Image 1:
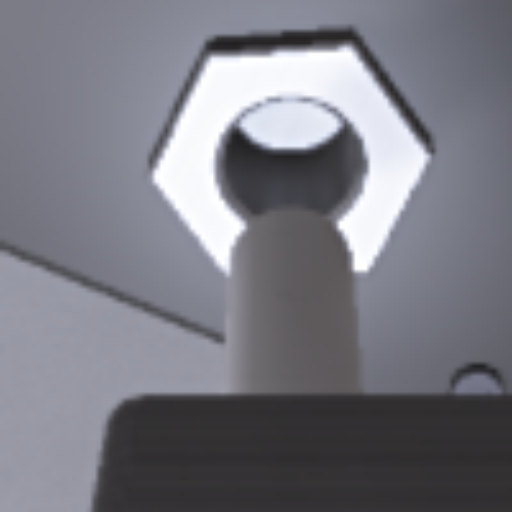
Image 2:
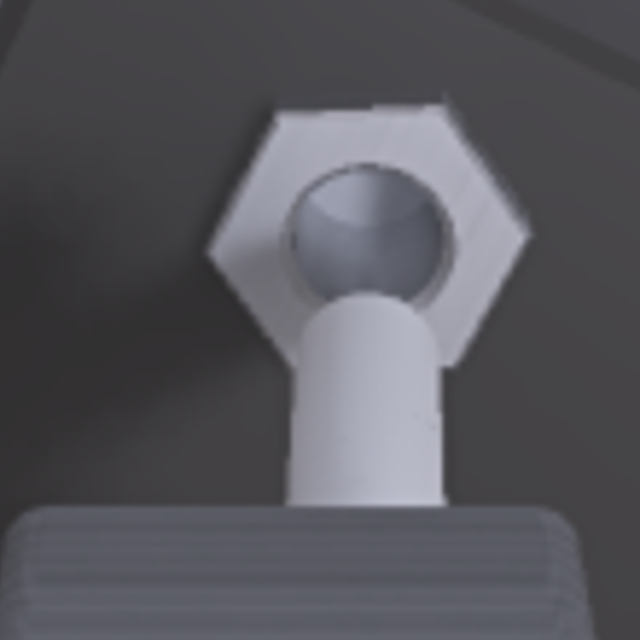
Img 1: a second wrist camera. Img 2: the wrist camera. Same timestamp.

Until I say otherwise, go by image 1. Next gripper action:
It's lined up and straight, so push it straight in.
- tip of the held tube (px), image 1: (291, 265)
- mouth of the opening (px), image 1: (290, 167)
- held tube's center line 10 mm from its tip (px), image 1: (292, 331)
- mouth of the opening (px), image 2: (367, 246)
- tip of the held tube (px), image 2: (367, 359)
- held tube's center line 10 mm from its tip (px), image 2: (366, 434)
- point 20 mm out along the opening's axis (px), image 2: (366, 380)
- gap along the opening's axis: 17.0 mm
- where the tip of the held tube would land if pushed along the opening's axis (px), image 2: (368, 247)
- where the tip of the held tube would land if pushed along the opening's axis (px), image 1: (290, 166)
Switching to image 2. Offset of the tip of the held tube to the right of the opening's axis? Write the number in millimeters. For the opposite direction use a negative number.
0.0
